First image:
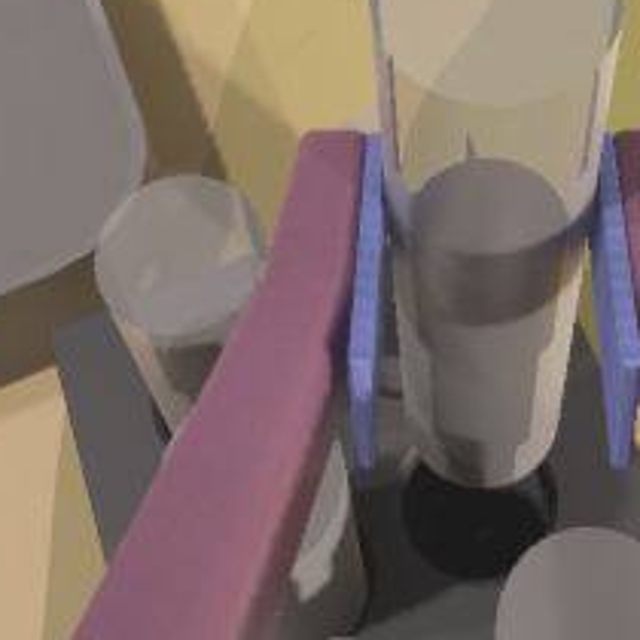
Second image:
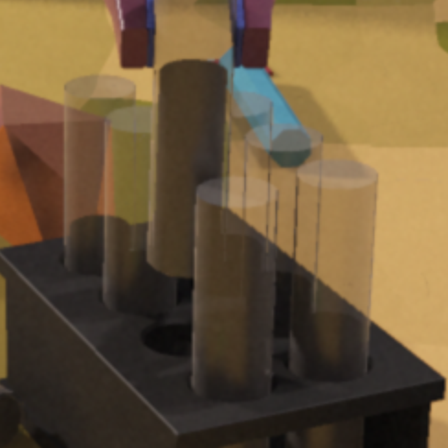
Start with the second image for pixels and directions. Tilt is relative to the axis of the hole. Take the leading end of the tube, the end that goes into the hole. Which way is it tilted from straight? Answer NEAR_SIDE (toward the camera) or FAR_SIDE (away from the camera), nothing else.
FAR_SIDE

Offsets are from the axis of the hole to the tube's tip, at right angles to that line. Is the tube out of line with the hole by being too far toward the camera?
Yes

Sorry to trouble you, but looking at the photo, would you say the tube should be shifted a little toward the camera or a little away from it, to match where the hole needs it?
away

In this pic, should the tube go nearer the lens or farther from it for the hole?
Farther
